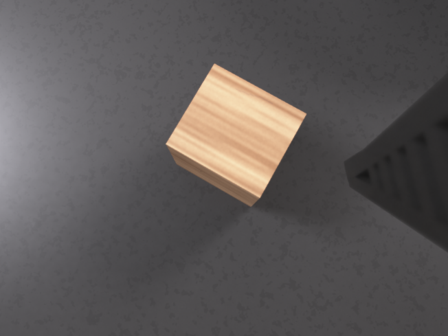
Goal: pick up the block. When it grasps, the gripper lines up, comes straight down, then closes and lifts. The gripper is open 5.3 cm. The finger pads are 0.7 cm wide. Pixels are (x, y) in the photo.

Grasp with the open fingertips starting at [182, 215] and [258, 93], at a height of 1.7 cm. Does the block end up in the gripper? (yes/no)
yes
